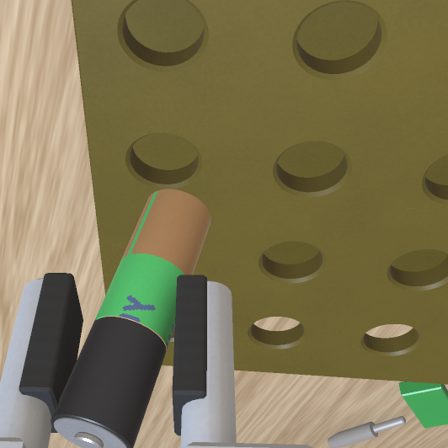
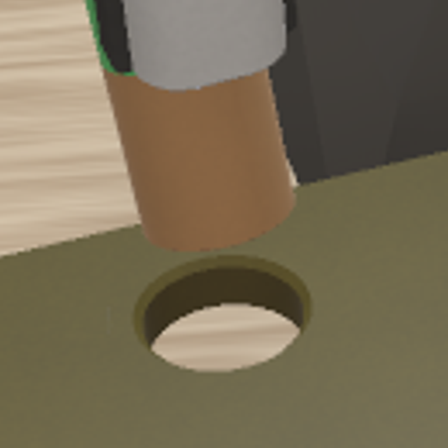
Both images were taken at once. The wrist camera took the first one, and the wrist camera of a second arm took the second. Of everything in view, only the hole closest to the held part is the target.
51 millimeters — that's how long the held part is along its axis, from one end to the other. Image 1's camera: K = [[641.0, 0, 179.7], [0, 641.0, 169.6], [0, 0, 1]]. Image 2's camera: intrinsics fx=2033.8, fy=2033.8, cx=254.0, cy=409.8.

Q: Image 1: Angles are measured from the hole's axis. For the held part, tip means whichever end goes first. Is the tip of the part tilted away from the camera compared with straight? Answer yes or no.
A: no

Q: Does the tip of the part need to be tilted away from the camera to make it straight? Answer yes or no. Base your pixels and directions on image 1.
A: yes

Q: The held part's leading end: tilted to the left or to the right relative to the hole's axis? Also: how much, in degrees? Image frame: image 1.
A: 13° right

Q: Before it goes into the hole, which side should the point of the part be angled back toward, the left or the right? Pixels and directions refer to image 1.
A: It should be angled back toward the left.
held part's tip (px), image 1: (179,210)
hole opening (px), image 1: (163,162)
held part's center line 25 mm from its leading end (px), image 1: (140,309)
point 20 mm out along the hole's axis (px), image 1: (155,227)
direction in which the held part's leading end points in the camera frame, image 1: [0.29, -0.70, 0.65]
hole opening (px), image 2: (222,311)
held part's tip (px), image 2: (219,218)
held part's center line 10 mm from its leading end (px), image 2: (196,118)
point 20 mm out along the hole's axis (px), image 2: (202,144)
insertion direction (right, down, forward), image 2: [0.08, 0.73, 0.67]
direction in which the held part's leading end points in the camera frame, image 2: [0.20, 0.84, 0.50]
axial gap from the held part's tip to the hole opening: 14.8 mm
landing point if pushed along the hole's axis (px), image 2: (233,339)
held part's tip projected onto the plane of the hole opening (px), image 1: (183,163)
